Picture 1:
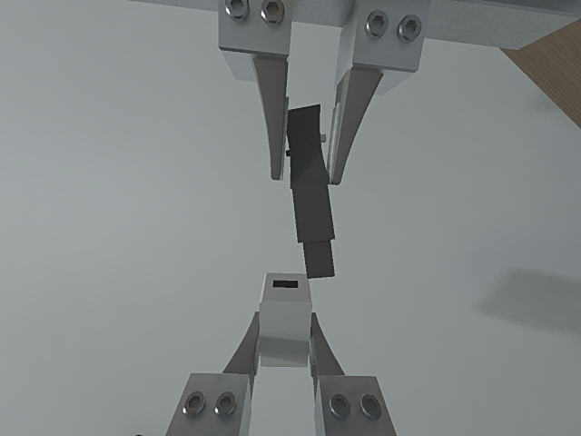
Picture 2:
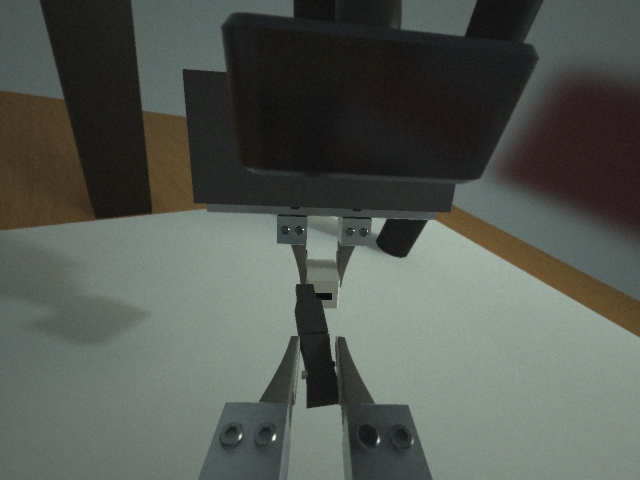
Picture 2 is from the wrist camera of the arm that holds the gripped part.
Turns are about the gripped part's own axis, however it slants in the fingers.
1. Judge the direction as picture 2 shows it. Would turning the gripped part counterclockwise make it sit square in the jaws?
yes
